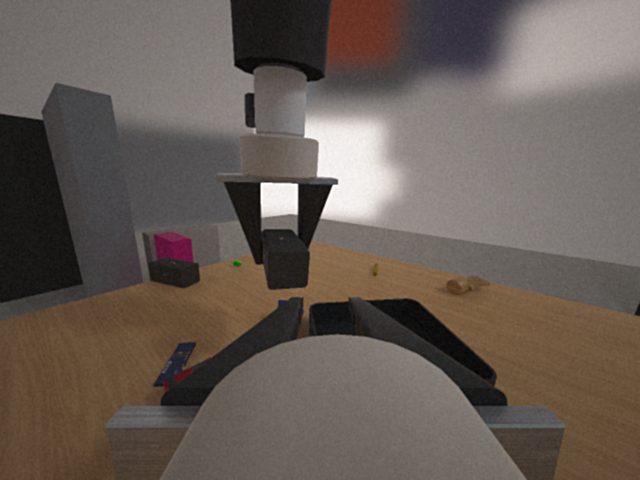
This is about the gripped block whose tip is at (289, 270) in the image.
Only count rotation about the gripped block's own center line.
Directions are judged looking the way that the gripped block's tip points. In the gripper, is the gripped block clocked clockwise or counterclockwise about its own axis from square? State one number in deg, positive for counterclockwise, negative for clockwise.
2.4

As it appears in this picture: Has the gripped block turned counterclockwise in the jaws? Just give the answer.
no

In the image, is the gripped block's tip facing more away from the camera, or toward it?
toward

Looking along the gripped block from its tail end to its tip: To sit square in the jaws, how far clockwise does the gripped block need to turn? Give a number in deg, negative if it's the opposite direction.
2.4
